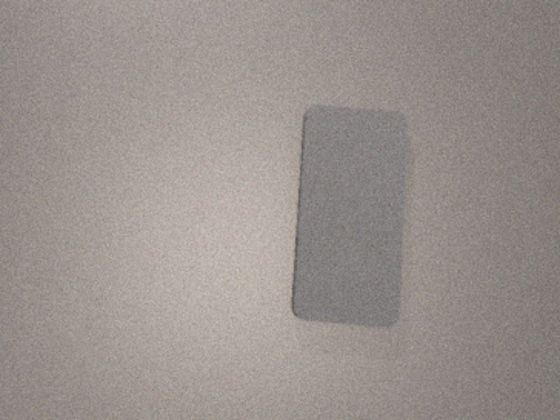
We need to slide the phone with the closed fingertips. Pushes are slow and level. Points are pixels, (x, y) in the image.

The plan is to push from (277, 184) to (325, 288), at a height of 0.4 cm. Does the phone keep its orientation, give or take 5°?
No

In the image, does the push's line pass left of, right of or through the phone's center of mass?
Left of it

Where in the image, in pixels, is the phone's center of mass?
(350, 214)
